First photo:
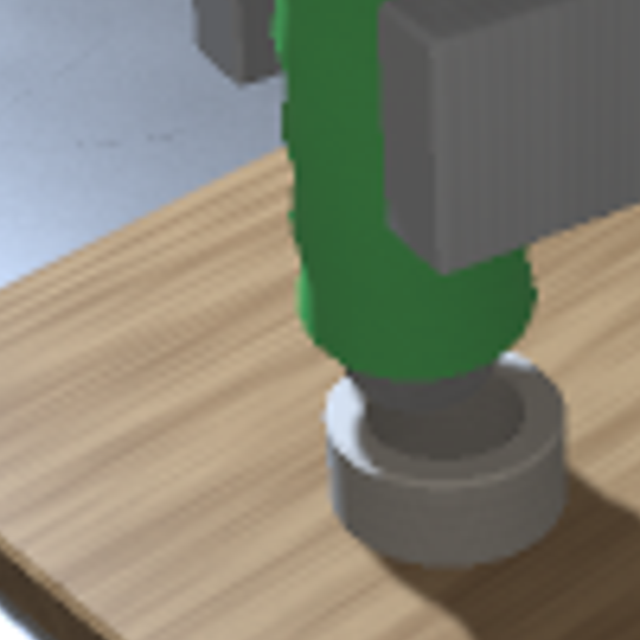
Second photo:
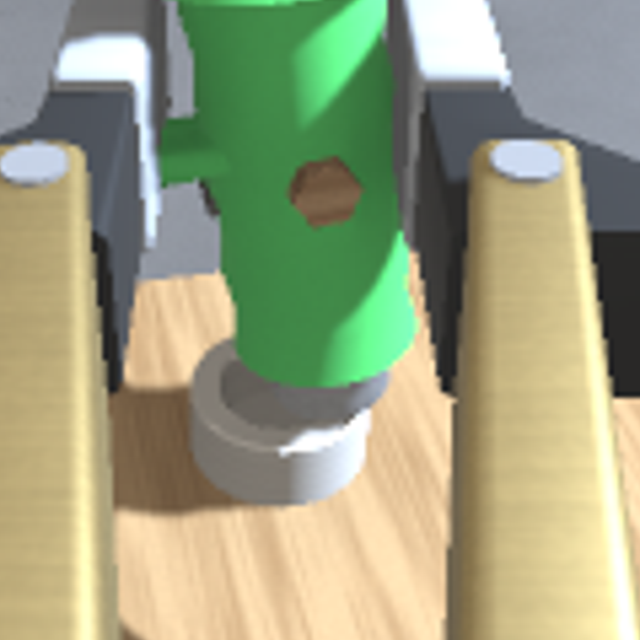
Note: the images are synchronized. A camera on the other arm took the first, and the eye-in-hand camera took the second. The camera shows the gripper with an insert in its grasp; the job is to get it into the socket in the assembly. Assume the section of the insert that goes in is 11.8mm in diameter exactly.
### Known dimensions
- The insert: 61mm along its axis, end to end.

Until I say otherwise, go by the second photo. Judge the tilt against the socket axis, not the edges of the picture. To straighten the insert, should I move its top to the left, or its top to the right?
Top to the right

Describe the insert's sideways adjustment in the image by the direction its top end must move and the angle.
Right, 8°

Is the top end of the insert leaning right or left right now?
Left

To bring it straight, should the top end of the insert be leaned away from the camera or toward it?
Lean it 4 degrees toward the camera.

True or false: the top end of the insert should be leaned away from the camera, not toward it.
False

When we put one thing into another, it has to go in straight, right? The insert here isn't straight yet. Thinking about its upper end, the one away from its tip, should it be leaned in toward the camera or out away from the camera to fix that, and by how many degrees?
In toward the camera, 4 degrees.

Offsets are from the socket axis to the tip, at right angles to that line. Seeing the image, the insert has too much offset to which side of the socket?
The right

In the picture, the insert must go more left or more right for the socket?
More left
